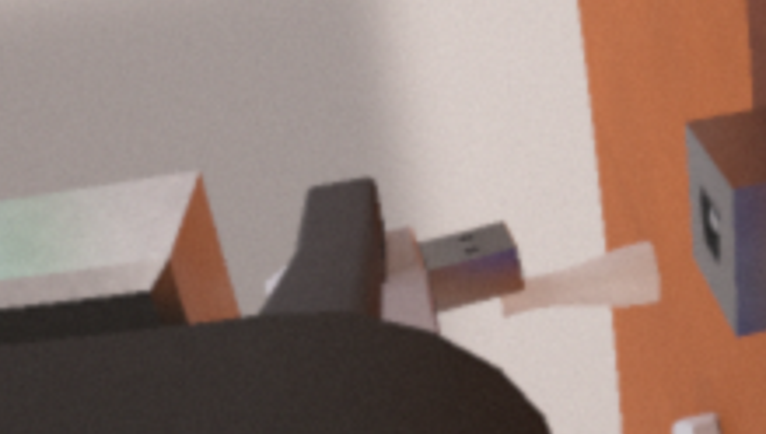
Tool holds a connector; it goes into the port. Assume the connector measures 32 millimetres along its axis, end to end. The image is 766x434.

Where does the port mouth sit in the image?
(710, 226)
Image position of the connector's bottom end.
(515, 256)
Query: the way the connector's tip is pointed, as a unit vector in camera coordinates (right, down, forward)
[0.97, -0.24, 0.06]
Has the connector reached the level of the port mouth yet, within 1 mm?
No
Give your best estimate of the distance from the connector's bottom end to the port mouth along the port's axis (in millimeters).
26.0
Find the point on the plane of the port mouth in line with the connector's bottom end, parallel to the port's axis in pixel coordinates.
(708, 222)
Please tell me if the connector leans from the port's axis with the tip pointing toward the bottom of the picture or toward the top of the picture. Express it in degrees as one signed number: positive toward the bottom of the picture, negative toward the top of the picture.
-6
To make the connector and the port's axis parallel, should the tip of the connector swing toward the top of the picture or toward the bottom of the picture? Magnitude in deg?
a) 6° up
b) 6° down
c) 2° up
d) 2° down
b
